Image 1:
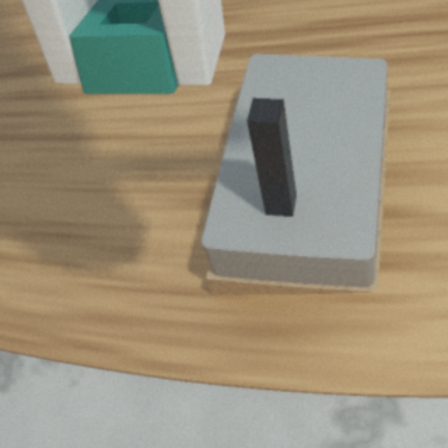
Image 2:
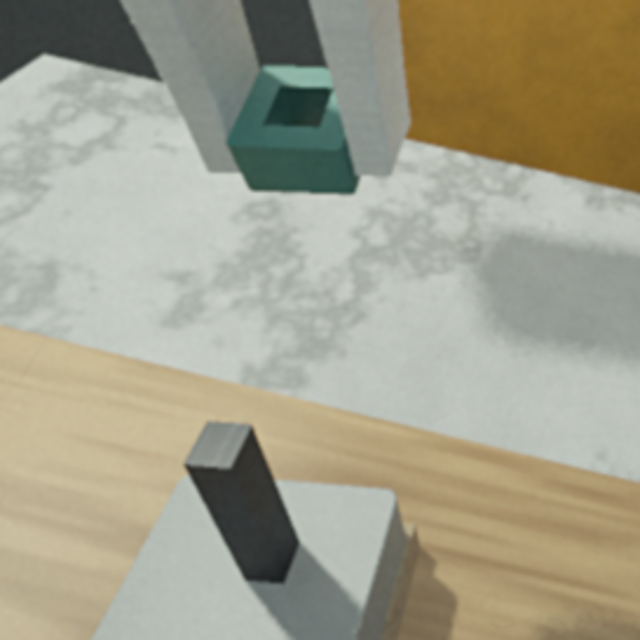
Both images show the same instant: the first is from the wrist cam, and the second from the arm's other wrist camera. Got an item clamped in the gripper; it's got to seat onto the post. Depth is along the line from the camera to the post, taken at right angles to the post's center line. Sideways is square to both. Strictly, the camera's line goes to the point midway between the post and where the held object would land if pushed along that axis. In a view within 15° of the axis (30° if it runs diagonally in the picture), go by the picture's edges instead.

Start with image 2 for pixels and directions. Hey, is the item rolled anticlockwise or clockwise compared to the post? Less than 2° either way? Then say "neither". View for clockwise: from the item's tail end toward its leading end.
anticlockwise
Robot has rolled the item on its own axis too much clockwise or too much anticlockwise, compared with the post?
anticlockwise
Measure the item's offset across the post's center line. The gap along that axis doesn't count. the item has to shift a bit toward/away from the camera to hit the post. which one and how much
toward, 16 mm
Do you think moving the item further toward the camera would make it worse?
No
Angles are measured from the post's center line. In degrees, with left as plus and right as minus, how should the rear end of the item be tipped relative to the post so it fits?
-6°
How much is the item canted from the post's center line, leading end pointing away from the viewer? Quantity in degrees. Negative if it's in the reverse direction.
+12
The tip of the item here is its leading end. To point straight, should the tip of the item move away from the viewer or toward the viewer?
toward
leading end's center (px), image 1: (142, 69)
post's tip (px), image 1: (265, 109)
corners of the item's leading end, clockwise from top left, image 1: (113, 48), (198, 46), (175, 95), (82, 95)
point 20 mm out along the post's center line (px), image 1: (256, 50)
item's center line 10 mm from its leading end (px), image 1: (132, 21)
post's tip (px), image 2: (218, 443)
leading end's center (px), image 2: (316, 153)
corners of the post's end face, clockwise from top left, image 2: (207, 420), (252, 423), (230, 468), (182, 464)
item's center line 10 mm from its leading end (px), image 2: (302, 113)
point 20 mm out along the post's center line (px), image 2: (183, 369)
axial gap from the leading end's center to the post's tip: 41 mm
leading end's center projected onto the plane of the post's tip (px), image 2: (355, 314)
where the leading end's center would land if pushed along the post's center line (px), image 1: (183, 201)
